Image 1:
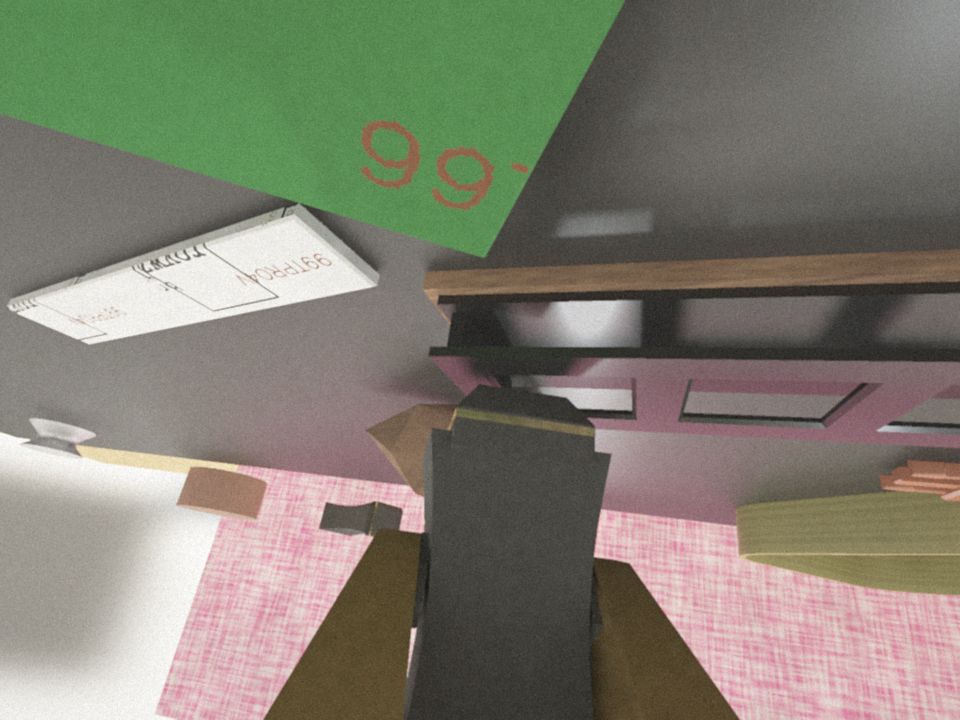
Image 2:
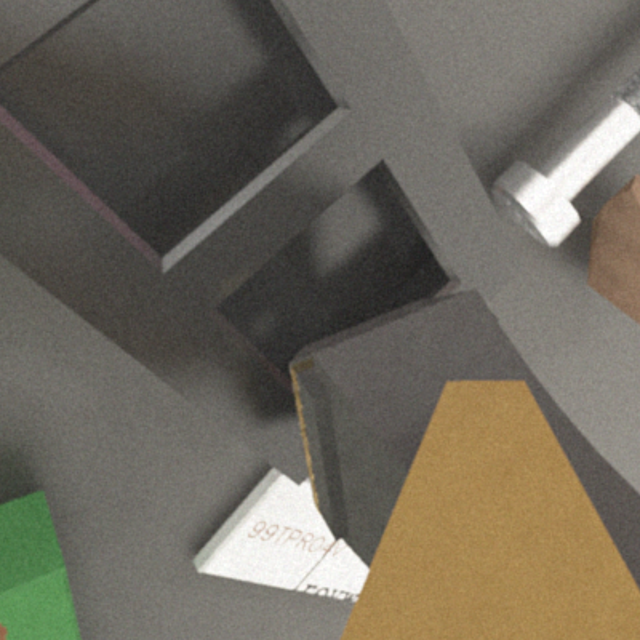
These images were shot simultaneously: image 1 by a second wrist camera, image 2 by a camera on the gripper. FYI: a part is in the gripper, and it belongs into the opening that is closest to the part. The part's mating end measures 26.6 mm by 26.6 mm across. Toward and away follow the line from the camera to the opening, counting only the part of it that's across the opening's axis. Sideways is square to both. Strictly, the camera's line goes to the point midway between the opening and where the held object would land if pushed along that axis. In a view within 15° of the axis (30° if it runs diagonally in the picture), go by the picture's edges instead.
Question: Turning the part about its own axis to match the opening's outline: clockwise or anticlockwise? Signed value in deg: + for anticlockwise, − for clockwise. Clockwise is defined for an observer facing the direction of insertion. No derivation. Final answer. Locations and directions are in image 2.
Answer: 25
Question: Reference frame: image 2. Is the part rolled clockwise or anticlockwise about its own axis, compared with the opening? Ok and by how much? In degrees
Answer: clockwise, 25 degrees
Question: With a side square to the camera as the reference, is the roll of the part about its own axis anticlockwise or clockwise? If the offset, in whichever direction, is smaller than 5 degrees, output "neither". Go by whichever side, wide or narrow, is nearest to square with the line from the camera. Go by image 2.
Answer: clockwise
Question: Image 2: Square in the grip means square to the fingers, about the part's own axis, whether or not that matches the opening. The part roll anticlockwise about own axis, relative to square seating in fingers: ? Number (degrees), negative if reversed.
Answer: 0
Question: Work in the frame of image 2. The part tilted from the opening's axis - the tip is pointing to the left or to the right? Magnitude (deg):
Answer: right, 4 degrees
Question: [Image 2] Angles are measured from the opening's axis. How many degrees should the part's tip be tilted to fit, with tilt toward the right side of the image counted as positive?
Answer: -4°
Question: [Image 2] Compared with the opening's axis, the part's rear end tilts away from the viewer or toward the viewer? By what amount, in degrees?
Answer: toward, 3 degrees
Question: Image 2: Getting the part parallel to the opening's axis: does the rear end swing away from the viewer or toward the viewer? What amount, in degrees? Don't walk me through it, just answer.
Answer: away, 3 degrees
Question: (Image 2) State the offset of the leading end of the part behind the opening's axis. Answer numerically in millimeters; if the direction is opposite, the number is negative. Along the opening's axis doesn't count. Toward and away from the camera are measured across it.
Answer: 10
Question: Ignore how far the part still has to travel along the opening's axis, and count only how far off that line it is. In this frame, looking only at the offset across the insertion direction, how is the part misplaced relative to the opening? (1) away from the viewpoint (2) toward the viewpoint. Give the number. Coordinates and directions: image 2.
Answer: 1
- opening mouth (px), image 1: [565, 399]
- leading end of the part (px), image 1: [513, 405]
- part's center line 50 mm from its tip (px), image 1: [494, 674]
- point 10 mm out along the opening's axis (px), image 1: [562, 443]
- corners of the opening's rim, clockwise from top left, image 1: [489, 376], [630, 379], [632, 418], [517, 413]
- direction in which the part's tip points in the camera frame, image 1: [0.09, -0.90, 0.43]
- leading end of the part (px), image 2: [368, 370]
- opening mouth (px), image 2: [349, 296]
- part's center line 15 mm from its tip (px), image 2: [419, 436]
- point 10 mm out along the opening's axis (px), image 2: [388, 334]
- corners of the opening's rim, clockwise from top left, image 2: [218, 312], [380, 168], [454, 283], [321, 411]
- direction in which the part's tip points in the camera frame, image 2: [-0.52, -0.44, 0.73]
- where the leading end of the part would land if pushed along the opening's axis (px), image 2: [356, 357]
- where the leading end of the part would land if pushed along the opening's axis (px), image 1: [514, 390]
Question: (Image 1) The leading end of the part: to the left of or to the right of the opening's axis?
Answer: left
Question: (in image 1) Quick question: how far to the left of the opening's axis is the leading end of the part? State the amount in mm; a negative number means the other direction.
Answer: 11
